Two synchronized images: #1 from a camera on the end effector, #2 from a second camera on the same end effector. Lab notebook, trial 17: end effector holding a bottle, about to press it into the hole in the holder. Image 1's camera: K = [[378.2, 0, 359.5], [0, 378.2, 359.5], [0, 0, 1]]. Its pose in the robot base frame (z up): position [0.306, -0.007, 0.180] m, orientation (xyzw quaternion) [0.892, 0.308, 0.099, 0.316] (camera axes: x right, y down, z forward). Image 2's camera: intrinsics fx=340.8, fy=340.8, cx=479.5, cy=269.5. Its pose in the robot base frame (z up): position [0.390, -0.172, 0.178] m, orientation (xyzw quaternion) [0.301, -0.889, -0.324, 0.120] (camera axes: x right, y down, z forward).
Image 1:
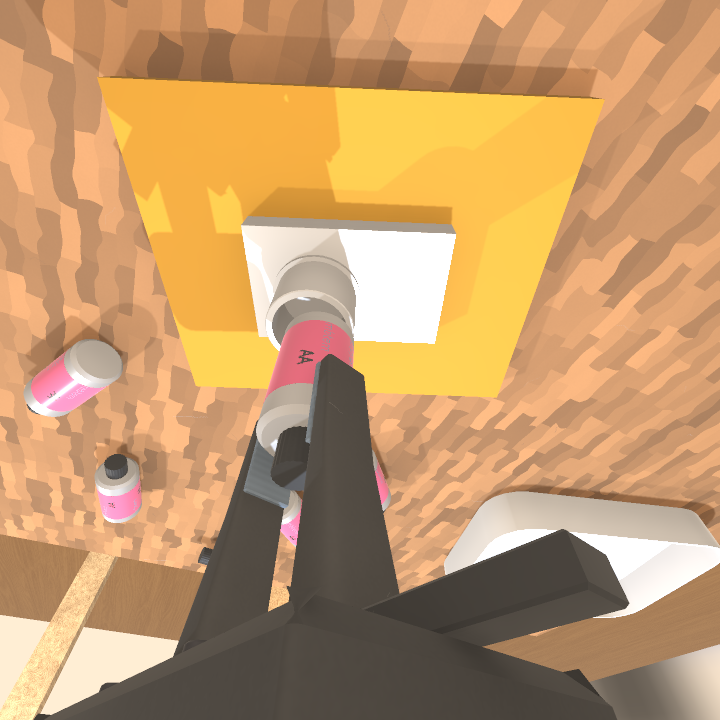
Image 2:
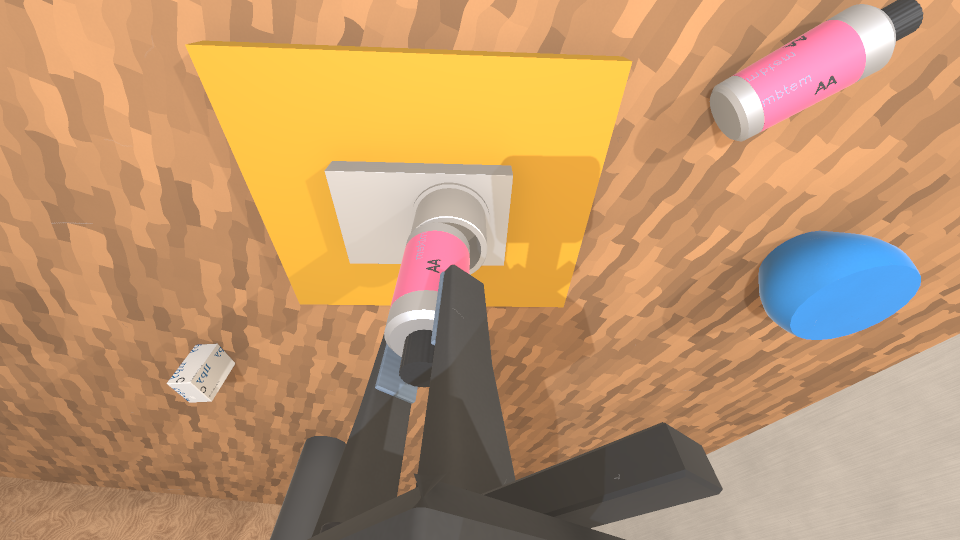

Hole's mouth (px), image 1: [309, 330]
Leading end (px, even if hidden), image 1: [319, 338]
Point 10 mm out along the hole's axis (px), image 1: [306, 344]
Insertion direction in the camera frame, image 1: [0.02, -0.62, 0.78]
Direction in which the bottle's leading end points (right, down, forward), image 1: [0.02, -0.62, 0.78]
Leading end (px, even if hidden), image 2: [438, 246]
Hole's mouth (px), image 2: [448, 250]
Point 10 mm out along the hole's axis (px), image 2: [446, 264]
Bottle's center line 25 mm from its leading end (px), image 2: [433, 284]
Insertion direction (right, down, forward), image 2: [-0.02, -0.65, 0.76]
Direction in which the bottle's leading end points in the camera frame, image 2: [-0.02, -0.65, 0.76]
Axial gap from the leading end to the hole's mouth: 1.3 mm
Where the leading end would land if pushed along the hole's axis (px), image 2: [438, 245]
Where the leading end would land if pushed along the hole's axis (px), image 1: [320, 336]
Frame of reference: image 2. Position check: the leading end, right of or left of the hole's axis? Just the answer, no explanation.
Left
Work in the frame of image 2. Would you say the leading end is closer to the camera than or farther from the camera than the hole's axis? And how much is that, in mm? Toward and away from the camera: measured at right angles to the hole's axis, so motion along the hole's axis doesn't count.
2.6 mm closer
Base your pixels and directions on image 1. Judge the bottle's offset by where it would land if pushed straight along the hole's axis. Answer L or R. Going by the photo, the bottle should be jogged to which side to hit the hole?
L
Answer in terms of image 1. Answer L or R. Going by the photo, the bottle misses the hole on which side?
R
